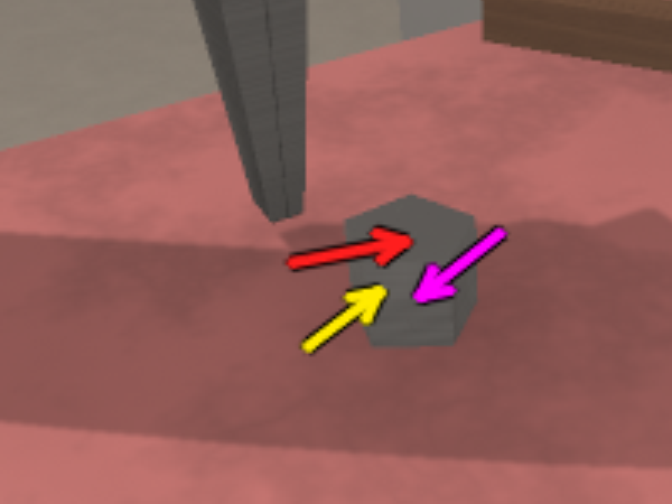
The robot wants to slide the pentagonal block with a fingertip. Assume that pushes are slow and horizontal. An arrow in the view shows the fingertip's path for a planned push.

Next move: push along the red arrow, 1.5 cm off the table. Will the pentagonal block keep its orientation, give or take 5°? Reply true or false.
false
